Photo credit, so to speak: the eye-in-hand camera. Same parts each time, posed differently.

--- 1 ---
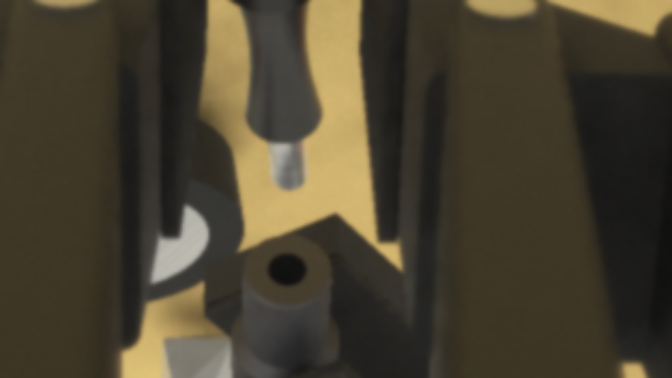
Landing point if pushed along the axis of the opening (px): (287, 268)

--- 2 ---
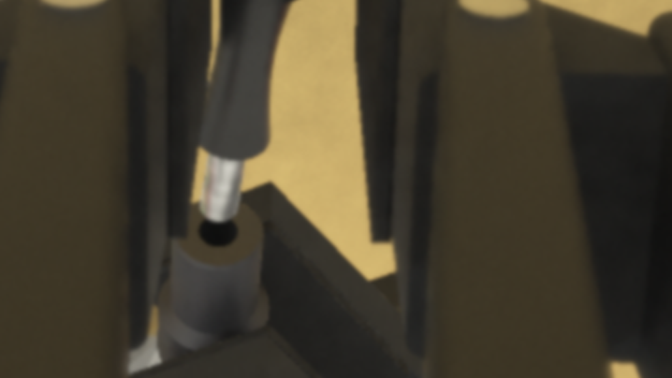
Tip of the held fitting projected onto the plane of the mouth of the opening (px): (214, 270)

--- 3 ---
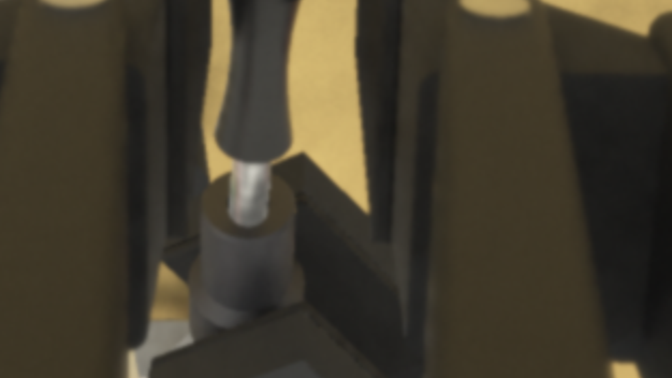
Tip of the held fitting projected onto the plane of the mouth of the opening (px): (247, 223)

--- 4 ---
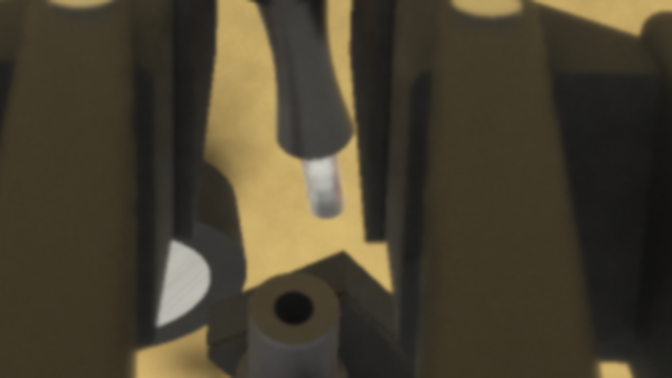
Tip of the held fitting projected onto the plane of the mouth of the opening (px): (322, 297)

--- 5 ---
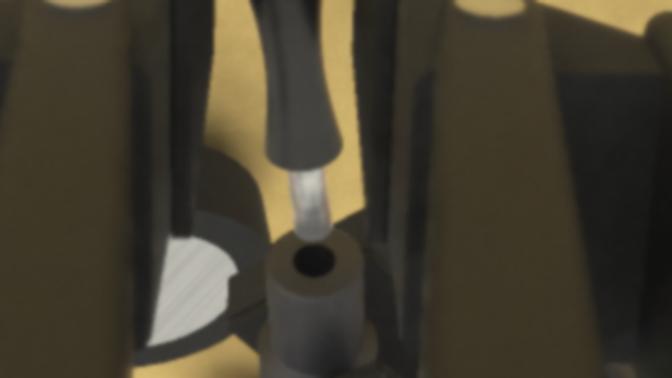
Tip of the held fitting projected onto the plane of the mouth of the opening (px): (314, 247)

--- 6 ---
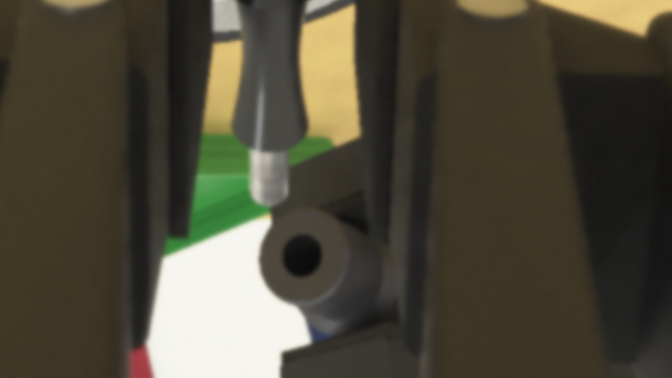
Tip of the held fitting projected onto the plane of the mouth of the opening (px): (273, 193)

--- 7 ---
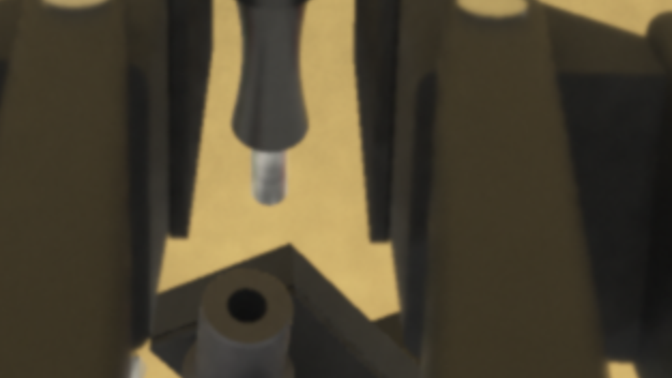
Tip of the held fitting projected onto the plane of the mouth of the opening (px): (258, 269)

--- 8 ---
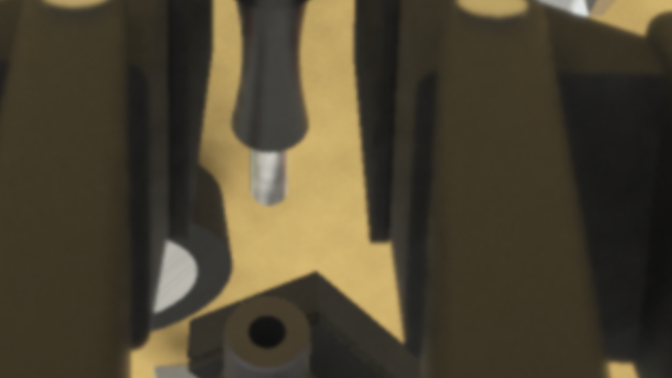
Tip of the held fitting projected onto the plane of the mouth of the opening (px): (267, 331)
